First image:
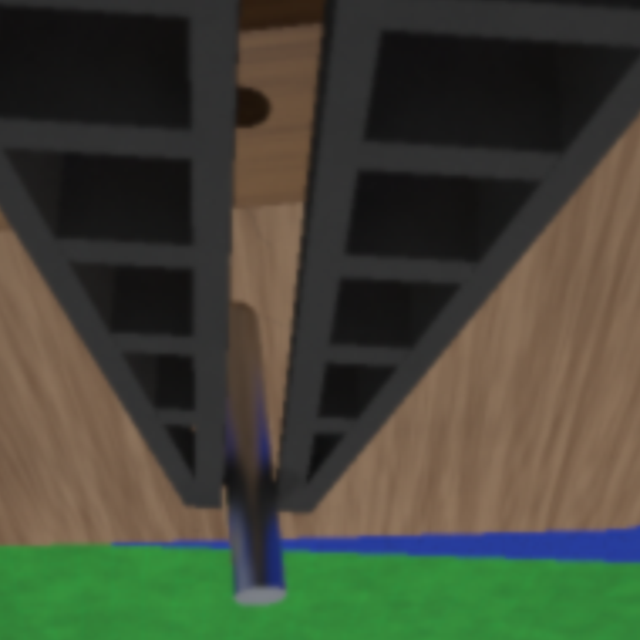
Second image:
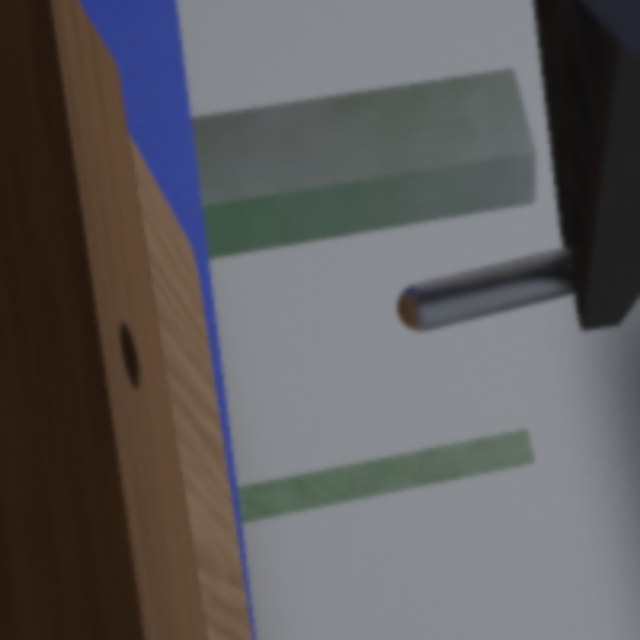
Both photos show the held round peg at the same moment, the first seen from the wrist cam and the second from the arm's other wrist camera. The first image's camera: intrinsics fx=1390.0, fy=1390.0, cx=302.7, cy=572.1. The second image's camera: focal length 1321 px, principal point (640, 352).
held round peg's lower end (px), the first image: (233, 304)
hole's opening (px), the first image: (241, 108)
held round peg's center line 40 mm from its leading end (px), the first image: (258, 575)
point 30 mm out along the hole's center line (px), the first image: (240, 278)
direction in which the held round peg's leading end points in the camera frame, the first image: [-0.10, -0.93, 0.35]
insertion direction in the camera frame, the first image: [-0.01, -0.92, 0.39]
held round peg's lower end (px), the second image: (397, 313)
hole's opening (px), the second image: (130, 355)
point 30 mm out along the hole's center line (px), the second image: (363, 313)
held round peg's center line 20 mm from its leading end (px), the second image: (541, 277)
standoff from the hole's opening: 34.4 mm
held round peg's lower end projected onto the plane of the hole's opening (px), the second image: (130, 362)
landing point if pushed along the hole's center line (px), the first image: (234, 107)
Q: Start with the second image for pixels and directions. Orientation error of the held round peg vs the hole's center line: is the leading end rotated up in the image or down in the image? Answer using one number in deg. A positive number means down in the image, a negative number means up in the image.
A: 4
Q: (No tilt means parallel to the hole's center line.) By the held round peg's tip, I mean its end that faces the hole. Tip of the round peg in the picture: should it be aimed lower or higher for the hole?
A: higher
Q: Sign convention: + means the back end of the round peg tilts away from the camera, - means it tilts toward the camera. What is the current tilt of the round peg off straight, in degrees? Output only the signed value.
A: +4
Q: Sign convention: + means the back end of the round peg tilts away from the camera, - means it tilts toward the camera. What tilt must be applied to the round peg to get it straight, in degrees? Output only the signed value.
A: -4
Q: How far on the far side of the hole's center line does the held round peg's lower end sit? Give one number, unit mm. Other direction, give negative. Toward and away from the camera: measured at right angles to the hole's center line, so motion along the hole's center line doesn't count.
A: -0.5
